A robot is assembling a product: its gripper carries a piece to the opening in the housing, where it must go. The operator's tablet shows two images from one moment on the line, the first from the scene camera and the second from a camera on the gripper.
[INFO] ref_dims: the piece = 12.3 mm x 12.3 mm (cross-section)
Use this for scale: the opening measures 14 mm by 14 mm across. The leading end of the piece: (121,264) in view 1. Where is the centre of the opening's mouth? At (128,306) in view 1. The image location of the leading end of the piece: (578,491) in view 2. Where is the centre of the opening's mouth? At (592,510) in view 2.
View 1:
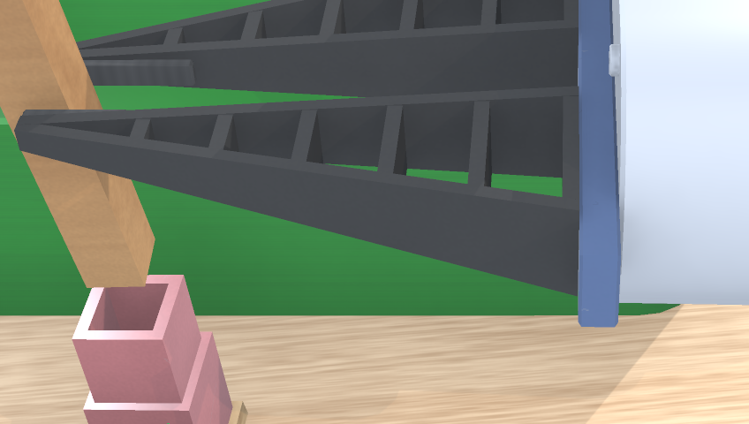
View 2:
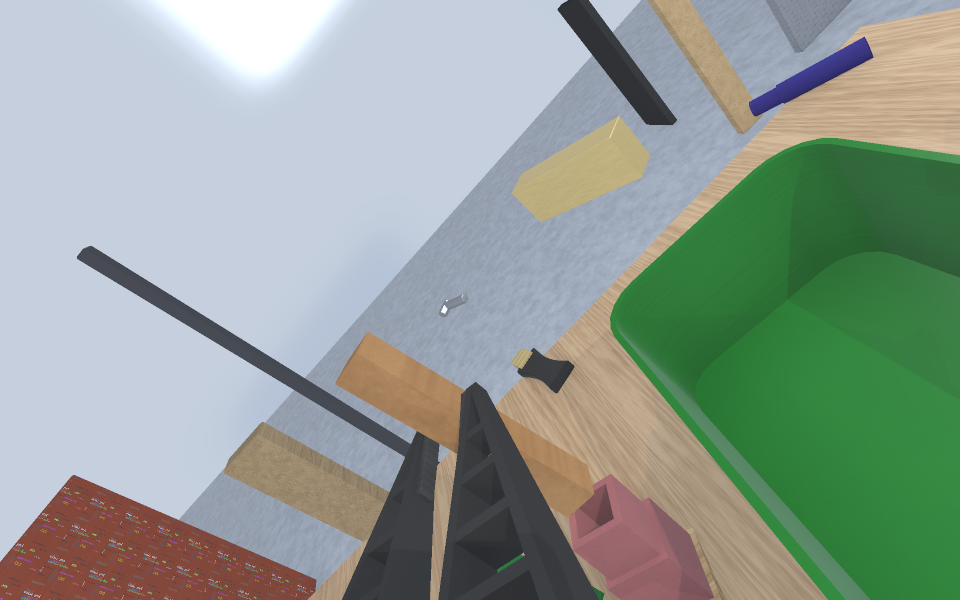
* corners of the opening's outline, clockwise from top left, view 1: (105,283), (168,283), (152,330), (87,330)
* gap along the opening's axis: 10 mm

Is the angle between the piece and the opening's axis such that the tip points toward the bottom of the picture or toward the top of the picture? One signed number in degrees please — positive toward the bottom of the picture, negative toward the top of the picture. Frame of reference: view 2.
-9

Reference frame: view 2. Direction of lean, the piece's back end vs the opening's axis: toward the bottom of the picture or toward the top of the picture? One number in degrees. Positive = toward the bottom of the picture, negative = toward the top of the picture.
9
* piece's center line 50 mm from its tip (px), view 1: (47,94)
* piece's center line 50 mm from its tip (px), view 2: (448,414)
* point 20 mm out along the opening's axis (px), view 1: (105,234)

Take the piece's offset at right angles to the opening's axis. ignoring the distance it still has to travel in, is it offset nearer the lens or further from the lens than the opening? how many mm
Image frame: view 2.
nearer the lens, 1 mm

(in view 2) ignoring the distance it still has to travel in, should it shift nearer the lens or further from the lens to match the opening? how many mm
further from the lens, 1 mm
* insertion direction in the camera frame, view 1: [0.13, 0.76, 0.64]

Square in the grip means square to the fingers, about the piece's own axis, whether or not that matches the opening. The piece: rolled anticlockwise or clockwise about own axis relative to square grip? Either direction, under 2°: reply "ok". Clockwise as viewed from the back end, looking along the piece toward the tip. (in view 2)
ok
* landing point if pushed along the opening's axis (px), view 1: (132,298)

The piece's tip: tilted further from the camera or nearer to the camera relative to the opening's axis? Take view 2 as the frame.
nearer

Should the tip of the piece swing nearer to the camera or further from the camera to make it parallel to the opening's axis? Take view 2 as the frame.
further
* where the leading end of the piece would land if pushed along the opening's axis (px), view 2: (598,507)

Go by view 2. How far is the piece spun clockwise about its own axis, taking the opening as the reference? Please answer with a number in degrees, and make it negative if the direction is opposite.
-2
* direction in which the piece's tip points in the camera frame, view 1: [0.14, 0.64, 0.76]
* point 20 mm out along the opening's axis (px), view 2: (551,476)

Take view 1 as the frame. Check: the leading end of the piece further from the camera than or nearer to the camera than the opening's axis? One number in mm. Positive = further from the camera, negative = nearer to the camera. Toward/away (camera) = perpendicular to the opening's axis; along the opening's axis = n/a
2
